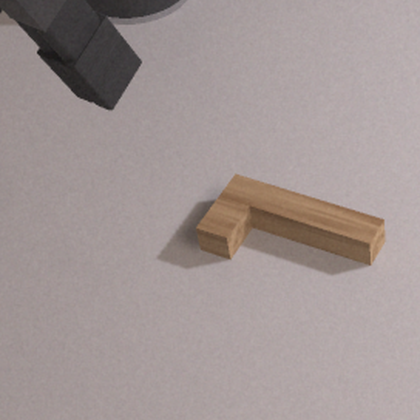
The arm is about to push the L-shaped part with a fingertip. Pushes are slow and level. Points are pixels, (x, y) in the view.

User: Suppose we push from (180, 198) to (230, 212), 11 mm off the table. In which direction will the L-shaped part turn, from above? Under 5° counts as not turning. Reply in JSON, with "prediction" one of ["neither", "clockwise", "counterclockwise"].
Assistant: {"prediction": "neither"}
